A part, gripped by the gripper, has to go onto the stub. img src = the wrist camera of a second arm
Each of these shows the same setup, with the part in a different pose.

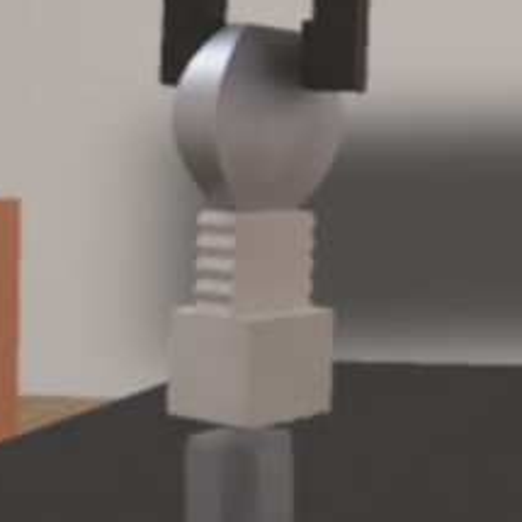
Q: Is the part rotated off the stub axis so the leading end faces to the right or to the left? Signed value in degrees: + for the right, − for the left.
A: -3
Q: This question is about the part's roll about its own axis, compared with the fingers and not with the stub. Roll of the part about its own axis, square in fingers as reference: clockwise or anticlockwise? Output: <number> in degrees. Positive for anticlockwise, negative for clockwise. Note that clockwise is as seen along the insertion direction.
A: -29
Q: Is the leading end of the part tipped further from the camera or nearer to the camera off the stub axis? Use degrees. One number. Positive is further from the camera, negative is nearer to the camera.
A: 1
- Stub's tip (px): (239, 437)
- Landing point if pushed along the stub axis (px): (249, 438)
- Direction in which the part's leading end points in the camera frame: [-0.03, 1.00, -0.08]
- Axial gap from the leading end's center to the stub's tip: 6.0 mm

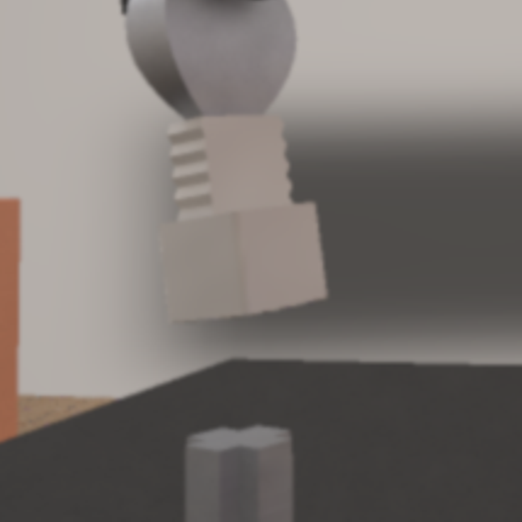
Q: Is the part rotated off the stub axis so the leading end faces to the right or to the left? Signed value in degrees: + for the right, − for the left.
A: 7
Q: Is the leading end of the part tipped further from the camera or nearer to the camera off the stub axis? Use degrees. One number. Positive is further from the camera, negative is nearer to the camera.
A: -3
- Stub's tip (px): (239, 437)
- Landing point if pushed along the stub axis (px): (249, 433)
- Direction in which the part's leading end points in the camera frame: [0.15, 0.98, -0.12]
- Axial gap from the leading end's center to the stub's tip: 28.4 mm

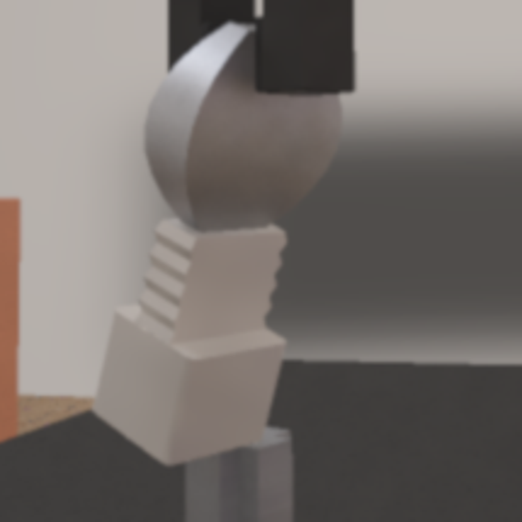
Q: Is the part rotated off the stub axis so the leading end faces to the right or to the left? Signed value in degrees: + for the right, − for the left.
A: -13
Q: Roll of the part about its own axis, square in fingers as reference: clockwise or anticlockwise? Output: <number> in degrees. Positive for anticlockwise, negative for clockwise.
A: 0
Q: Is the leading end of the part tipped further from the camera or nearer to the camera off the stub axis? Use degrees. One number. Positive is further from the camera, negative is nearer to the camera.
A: 15
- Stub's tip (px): (239, 437)
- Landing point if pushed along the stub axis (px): (178, 455)
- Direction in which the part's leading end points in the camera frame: [-0.25, 0.96, 0.11]
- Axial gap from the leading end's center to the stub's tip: 6.4 mm

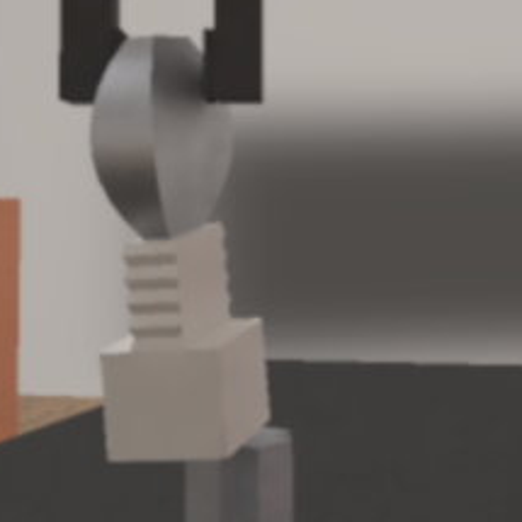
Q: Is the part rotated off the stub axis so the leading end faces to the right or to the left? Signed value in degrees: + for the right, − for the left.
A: 5
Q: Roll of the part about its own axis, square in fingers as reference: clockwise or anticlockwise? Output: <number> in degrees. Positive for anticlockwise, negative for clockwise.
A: -20
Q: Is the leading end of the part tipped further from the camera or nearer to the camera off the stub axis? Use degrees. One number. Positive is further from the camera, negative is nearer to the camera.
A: 4
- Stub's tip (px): (239, 437)
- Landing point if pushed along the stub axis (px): (192, 451)
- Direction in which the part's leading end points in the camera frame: [0.08, 1.00, 0.01]
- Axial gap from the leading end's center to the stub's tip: 2.5 mm

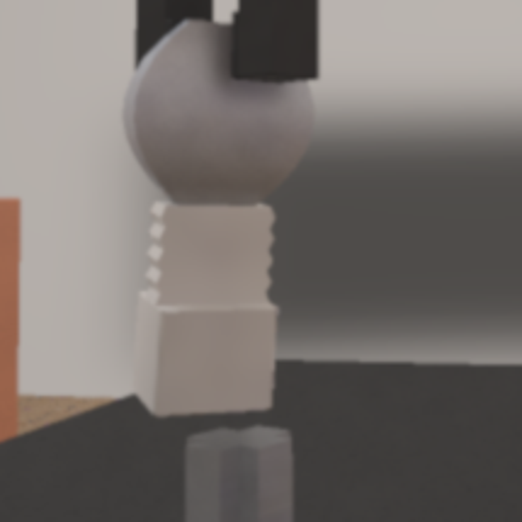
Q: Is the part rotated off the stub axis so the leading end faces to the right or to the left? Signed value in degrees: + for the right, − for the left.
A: -4
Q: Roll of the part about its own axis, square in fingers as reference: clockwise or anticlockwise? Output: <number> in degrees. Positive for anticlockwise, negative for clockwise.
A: -29
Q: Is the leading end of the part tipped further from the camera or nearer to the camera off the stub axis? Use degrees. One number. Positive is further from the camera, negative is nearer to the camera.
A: 4
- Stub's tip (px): (239, 437)
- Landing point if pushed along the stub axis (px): (200, 432)
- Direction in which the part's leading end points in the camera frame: [-0.06, 1.00, -0.04]
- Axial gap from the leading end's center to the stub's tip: 7.9 mm

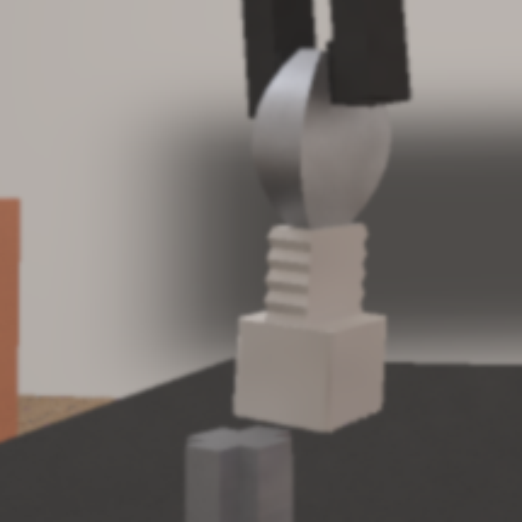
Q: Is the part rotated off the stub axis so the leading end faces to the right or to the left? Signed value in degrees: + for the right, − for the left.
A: -4
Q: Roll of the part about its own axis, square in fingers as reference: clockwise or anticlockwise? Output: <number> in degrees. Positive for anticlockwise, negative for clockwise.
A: 10
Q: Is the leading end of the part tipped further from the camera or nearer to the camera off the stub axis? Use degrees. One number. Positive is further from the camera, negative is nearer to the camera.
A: 4
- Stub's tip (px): (239, 437)
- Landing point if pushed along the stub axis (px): (309, 419)
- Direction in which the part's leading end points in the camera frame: [-0.05, 1.00, -0.04]
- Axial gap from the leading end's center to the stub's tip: 1.8 mm

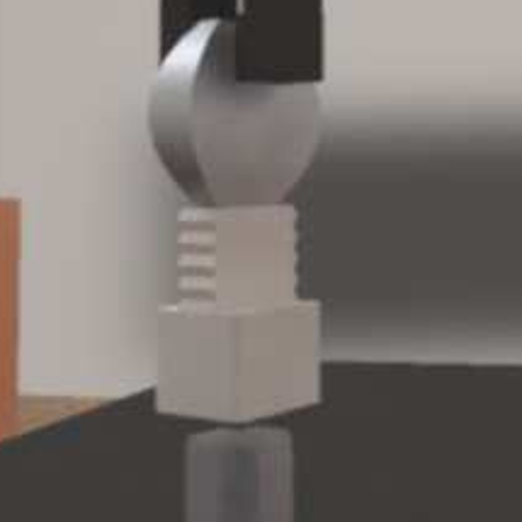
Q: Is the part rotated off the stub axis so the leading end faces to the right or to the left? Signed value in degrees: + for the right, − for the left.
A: 0
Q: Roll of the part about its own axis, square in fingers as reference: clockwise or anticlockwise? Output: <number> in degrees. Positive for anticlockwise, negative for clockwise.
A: 0
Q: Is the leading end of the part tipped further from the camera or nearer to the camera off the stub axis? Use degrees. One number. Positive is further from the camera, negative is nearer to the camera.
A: 0
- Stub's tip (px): (239, 437)
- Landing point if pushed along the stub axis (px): (239, 437)
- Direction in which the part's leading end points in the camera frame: [0.02, 1.00, -0.09]
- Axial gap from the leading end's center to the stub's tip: 7.0 mm

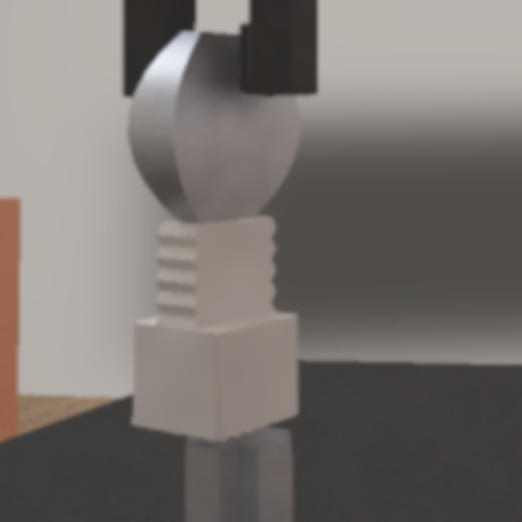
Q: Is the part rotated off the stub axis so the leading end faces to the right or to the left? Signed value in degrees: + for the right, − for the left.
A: -1
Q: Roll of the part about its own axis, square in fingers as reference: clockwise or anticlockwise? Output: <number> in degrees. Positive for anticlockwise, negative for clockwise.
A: -18
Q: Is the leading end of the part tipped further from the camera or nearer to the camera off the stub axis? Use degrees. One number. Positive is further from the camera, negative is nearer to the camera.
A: 3
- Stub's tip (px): (239, 437)
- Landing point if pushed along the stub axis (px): (216, 439)
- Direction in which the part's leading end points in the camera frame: [0.00, 1.00, -0.04]
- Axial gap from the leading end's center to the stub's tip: 4.3 mm
